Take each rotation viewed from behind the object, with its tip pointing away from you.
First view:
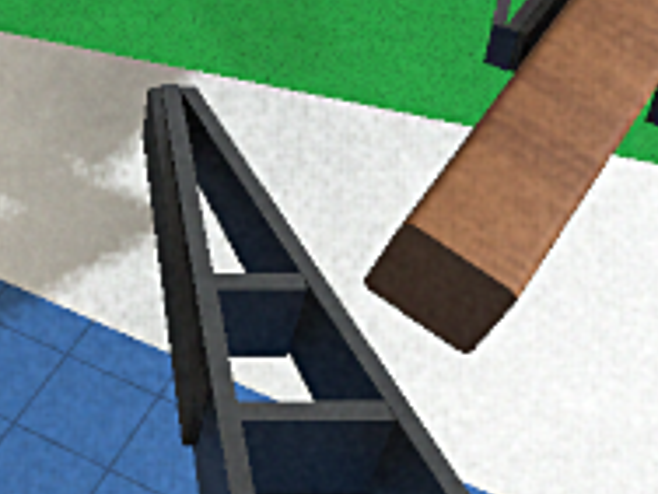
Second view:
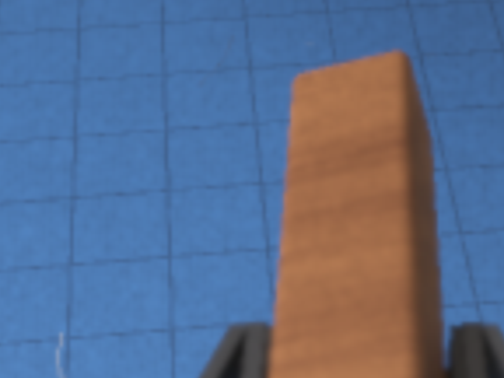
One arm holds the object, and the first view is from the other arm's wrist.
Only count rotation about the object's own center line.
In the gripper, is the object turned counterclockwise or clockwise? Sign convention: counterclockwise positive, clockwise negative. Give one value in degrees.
15
